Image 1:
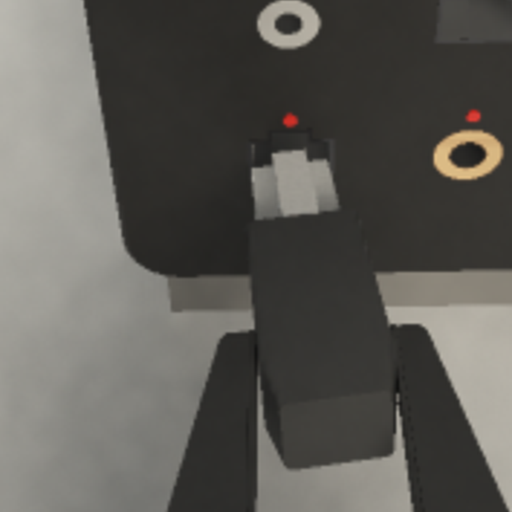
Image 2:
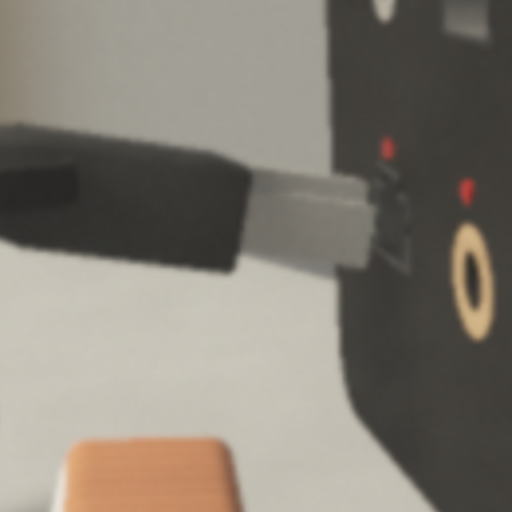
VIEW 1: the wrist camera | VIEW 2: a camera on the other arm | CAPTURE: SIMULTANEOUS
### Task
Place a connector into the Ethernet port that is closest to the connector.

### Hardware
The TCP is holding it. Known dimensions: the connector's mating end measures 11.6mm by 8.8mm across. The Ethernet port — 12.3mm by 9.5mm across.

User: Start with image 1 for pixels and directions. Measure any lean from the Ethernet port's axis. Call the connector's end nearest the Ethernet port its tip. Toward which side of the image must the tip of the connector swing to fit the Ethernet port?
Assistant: Right
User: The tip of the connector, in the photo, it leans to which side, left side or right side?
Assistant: left
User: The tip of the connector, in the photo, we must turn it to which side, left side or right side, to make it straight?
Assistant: right
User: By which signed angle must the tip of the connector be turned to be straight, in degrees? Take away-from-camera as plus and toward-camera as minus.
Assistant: -13.2°
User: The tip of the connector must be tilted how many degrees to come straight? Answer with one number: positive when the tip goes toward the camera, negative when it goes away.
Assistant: +13.2°
